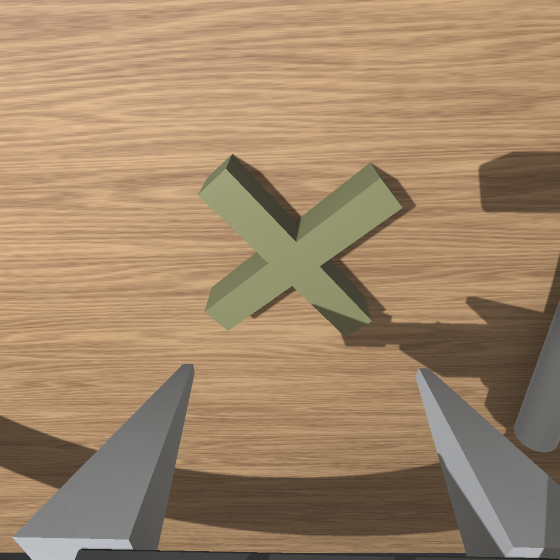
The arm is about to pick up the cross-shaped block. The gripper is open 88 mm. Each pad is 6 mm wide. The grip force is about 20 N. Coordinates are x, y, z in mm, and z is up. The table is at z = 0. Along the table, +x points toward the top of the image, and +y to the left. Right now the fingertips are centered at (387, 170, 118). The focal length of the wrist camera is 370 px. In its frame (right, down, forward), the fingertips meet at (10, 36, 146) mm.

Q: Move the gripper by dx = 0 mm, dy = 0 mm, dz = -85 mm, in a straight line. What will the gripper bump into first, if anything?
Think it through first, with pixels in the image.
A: Path of the gripper's tip: (305, 370) to (299, 260)
Height above the table: 118 mm to 34 mm
Nothing is in the way.
Answer: Nothing
